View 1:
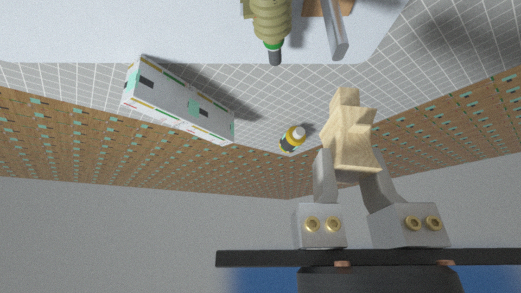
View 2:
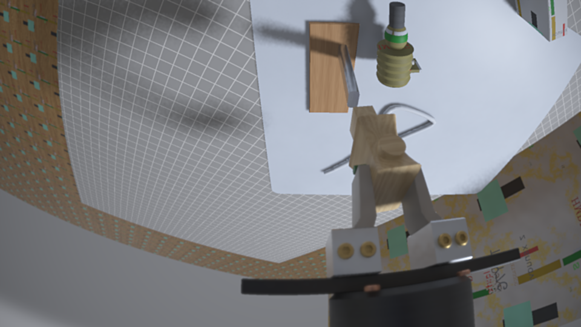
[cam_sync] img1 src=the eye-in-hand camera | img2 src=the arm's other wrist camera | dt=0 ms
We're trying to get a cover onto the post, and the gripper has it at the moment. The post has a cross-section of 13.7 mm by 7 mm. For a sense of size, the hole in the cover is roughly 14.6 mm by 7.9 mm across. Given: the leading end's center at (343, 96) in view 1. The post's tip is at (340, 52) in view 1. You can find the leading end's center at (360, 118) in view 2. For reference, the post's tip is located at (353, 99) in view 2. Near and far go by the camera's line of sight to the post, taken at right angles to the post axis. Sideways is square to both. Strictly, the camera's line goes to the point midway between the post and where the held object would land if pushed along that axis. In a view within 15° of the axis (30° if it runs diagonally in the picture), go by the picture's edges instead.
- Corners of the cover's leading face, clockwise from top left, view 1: (338, 86), (359, 88), (347, 105), (329, 103)
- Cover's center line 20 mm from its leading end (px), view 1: (344, 127)
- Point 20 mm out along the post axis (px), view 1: (346, 80)
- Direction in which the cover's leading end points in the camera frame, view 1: [0.10, -0.94, 0.33]
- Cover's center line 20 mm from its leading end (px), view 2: (372, 145)
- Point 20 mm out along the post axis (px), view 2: (357, 122)
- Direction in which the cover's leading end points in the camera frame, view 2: [-0.11, -0.79, 0.61]
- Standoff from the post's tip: 25 mm
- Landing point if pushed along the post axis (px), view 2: (354, 89)
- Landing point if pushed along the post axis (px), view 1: (336, 62)

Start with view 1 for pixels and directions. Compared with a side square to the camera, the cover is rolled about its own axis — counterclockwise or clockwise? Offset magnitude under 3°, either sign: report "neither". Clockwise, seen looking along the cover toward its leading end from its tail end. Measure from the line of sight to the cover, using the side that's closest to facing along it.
Clockwise

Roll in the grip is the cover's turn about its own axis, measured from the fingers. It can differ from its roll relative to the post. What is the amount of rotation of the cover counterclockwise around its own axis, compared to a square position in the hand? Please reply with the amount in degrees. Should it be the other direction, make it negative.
0

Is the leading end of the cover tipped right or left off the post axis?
Right

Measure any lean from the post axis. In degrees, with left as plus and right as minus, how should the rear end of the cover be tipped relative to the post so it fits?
-8°

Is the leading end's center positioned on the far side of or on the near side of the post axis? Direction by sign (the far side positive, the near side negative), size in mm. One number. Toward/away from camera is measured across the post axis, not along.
7

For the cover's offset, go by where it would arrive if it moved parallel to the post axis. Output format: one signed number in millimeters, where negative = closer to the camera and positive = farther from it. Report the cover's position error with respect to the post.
7

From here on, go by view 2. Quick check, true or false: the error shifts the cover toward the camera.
True

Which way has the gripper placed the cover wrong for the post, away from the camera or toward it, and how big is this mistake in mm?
Toward the camera, 8 mm.
